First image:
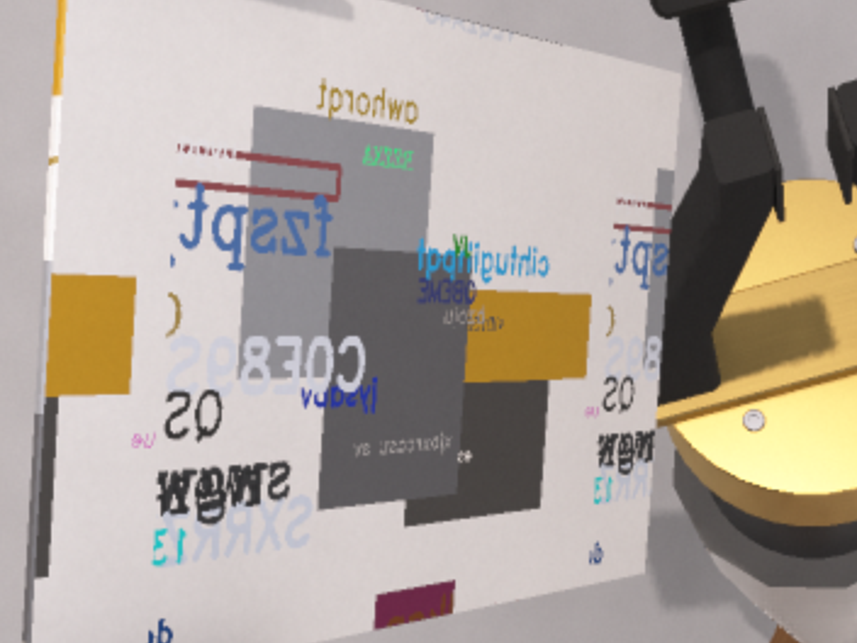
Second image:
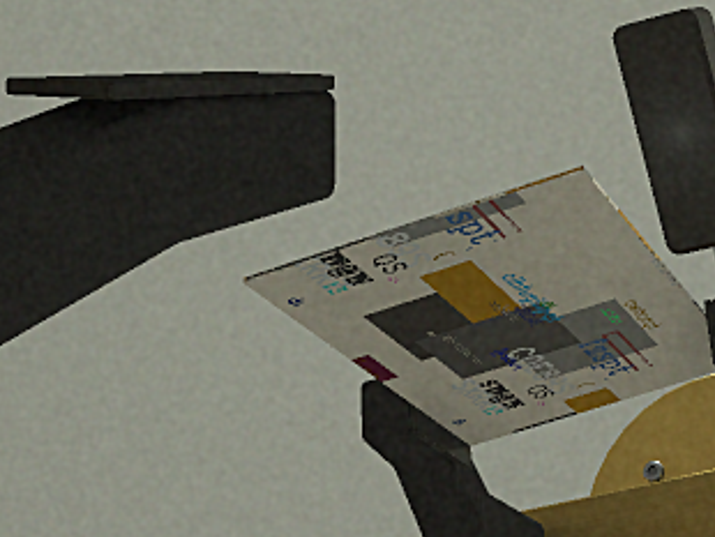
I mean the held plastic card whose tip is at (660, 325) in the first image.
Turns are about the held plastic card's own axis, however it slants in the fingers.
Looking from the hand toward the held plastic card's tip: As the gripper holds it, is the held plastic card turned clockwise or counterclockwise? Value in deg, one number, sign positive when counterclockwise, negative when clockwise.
-4
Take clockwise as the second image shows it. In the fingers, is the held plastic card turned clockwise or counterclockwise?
counterclockwise
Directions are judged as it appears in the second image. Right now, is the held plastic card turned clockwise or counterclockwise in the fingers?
counterclockwise
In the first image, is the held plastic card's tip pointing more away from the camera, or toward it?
away
